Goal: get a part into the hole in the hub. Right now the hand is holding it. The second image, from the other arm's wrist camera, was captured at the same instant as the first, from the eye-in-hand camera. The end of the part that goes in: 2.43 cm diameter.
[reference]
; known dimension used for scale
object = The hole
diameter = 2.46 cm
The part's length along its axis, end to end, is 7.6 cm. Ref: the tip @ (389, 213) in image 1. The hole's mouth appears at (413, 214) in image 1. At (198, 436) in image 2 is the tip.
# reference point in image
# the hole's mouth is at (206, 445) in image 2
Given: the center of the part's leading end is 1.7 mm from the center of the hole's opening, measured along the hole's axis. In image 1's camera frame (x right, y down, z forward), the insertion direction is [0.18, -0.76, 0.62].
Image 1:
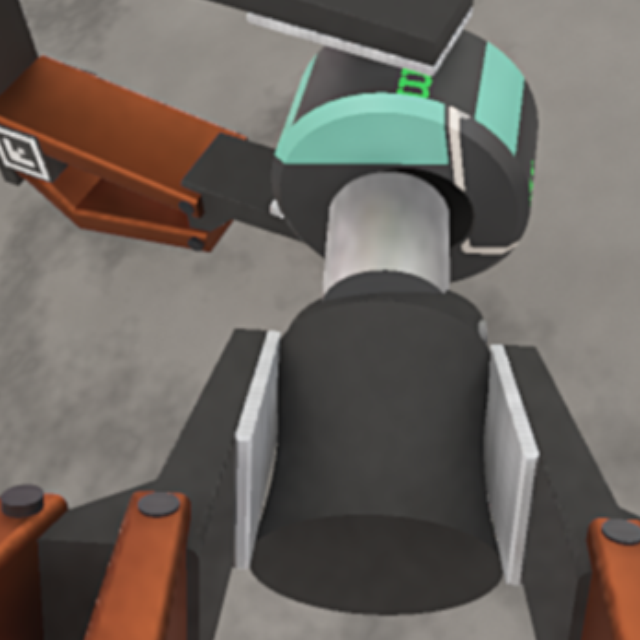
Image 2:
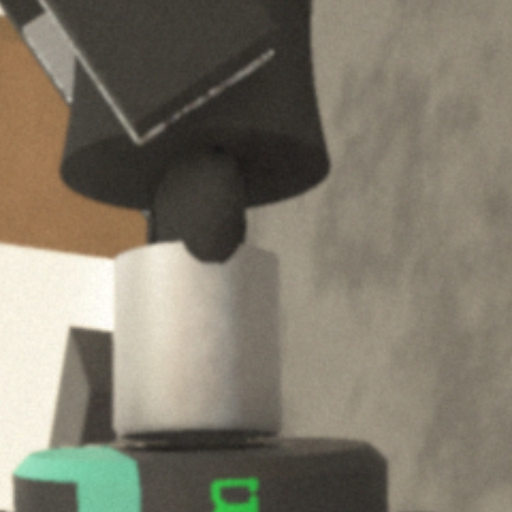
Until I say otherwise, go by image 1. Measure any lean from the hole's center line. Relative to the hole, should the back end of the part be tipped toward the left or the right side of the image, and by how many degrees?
Toward the left side, 8 degrees
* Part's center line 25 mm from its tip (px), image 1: (385, 310)
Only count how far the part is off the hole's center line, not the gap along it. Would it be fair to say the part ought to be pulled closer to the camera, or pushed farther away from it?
pushed
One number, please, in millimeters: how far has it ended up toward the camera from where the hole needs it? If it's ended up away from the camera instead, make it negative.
+1 mm
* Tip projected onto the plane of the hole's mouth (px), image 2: (199, 447)
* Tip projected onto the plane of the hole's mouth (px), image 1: (390, 207)
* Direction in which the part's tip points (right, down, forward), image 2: [0.01, 1.00, -0.05]
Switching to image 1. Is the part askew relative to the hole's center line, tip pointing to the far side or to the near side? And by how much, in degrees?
0°
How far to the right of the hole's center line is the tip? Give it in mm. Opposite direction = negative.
-5
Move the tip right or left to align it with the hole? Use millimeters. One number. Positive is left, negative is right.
-5
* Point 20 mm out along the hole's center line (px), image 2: (202, 310)
